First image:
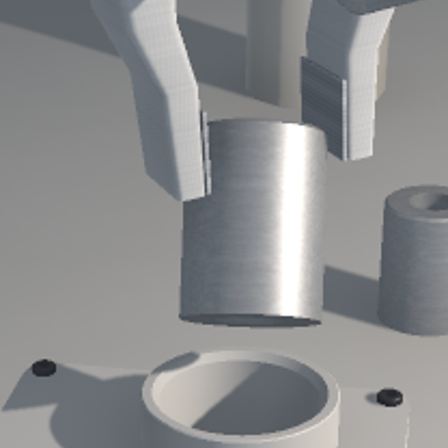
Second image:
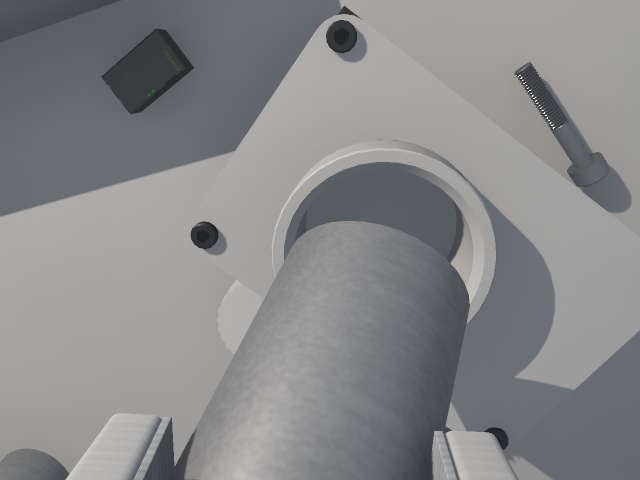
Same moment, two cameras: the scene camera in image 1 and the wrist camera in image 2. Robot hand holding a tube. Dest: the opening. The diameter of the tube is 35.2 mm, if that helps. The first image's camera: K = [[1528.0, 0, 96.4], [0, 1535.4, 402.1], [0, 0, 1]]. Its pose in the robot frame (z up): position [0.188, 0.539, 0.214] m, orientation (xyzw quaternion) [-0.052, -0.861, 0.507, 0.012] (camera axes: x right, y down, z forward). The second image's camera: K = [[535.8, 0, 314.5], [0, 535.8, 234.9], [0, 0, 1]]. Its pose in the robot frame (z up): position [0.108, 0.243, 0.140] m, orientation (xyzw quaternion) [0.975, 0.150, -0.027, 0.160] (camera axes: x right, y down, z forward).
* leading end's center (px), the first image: [250, 320]
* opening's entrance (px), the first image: [239, 390]
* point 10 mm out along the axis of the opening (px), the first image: [240, 355]
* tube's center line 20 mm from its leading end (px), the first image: [253, 240]
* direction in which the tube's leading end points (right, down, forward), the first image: [-0.04, 1.00, -0.04]
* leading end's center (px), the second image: [374, 290]
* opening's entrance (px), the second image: [382, 260]
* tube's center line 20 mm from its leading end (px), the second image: [341, 380]
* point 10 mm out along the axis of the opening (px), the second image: [382, 277]
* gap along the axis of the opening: 19.9 mm
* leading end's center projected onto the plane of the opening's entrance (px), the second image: [373, 254]
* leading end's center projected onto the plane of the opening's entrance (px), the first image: [249, 391]
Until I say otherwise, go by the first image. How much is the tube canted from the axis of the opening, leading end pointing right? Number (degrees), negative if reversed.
-1
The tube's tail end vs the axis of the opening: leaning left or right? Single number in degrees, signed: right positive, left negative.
+1
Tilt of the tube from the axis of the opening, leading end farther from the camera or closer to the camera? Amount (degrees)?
32° closer
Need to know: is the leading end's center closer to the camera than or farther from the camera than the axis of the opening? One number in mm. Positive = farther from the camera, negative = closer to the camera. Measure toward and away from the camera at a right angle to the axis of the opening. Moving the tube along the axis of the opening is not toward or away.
-0.4
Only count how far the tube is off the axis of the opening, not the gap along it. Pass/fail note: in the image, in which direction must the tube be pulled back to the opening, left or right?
Left
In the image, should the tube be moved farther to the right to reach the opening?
No
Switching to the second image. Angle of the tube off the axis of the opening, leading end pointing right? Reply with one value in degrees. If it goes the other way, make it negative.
+17
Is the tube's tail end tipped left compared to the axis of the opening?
yes
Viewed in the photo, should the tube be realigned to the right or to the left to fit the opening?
Right
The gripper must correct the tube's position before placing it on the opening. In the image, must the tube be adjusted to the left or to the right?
To the right
